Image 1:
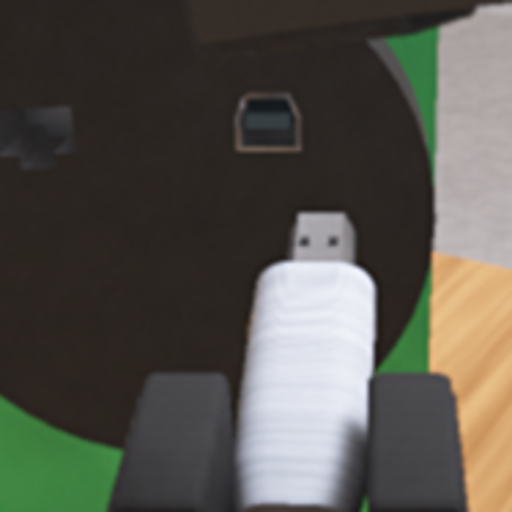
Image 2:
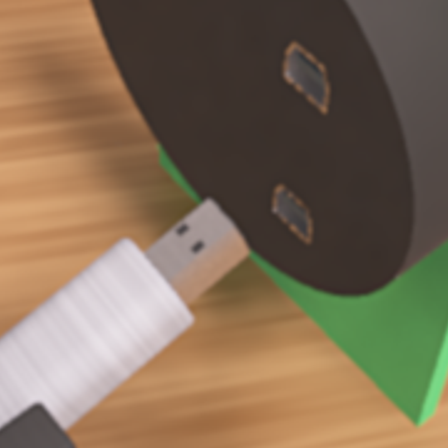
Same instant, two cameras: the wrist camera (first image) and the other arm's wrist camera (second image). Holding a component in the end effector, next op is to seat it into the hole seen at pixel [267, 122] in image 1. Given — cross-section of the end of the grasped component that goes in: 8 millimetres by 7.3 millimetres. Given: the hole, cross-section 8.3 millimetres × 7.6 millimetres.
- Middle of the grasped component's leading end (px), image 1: (322, 234)
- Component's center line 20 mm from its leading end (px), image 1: (311, 347)
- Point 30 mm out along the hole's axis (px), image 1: (246, 199)
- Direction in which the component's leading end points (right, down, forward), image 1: [0.03, -0.78, 0.63]
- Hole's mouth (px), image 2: (306, 74)
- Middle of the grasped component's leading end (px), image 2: (228, 222)
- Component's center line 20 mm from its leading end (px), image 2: (114, 316)
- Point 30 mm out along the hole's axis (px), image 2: (138, 178)
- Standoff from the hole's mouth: 21.3 mm
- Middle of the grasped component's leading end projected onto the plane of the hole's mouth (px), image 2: (341, 147)
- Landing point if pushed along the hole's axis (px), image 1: (328, 176)

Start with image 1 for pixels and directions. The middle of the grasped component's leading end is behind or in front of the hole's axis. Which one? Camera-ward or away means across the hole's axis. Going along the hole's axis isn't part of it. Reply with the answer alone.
Behind

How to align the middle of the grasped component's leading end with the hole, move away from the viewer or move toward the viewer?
Toward

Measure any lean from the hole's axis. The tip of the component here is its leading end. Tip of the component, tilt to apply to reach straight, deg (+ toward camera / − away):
-16.9°

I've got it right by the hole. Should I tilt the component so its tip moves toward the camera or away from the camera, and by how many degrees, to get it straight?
Tip away from the camera, 16.9°

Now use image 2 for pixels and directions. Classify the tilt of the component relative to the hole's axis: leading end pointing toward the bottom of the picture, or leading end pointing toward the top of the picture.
Up

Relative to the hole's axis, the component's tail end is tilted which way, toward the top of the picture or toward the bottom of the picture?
Down

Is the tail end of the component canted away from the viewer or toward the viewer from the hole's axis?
Away

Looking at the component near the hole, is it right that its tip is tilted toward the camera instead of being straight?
Yes
